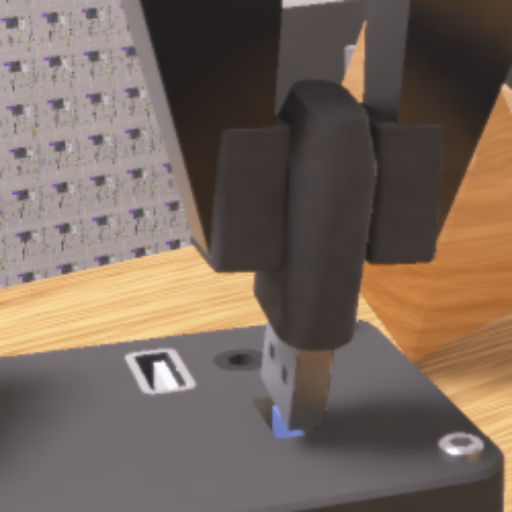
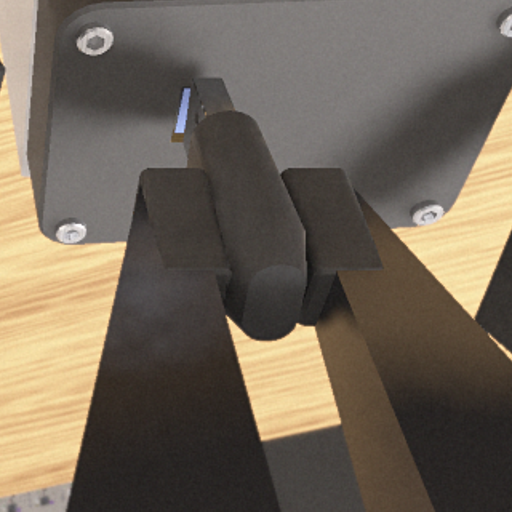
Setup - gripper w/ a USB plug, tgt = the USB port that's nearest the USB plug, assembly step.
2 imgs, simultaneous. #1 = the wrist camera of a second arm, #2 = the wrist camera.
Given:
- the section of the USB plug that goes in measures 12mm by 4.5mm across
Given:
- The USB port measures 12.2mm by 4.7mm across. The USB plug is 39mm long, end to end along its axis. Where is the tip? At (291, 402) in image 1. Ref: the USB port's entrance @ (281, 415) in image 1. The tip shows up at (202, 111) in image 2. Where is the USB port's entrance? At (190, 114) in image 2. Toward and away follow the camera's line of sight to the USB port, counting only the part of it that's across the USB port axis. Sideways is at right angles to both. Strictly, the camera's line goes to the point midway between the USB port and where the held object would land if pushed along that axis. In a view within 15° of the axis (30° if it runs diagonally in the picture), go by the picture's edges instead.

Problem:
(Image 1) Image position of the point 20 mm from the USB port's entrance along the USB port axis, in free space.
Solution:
(279, 261)

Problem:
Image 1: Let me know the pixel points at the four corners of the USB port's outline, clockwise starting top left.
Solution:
(249, 399), (285, 394), (315, 433), (277, 439)

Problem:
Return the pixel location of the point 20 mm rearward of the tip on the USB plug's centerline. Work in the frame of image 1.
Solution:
(309, 254)

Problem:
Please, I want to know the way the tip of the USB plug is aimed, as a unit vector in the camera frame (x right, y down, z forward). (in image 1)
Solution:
[-0.10, 0.91, 0.40]

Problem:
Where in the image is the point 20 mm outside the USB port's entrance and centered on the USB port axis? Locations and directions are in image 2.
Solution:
(226, 216)

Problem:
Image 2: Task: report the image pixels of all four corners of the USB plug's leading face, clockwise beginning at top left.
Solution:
(191, 76), (222, 76), (212, 143), (182, 143)

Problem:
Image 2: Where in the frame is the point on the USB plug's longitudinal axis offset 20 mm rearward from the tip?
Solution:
(234, 197)

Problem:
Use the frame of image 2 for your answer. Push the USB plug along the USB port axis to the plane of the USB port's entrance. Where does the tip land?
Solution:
(195, 93)

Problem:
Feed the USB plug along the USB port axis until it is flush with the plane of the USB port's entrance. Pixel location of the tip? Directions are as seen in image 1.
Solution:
(291, 430)

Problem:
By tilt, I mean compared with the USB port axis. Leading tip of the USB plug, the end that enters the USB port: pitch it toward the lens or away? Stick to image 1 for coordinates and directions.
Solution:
Toward the lens

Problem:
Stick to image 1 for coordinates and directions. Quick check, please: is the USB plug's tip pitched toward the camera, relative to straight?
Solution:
No

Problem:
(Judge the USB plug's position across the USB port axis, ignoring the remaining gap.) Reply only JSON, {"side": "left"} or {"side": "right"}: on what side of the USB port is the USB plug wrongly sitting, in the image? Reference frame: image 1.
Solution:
{"side": "right"}

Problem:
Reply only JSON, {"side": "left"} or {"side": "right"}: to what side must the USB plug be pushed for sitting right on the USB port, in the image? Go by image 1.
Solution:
{"side": "left"}

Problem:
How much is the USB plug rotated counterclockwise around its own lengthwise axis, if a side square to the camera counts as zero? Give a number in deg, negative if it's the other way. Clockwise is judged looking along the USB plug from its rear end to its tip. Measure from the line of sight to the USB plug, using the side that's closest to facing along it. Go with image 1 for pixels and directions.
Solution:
21

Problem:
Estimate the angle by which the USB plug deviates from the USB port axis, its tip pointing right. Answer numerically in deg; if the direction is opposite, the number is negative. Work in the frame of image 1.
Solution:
-7

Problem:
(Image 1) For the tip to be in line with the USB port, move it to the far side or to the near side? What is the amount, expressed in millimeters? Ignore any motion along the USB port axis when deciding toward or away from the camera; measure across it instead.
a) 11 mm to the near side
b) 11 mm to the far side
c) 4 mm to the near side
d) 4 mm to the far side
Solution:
d

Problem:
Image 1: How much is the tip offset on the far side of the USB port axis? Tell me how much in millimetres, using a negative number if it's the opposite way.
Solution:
-4

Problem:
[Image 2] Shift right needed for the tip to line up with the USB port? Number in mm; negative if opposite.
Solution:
-2
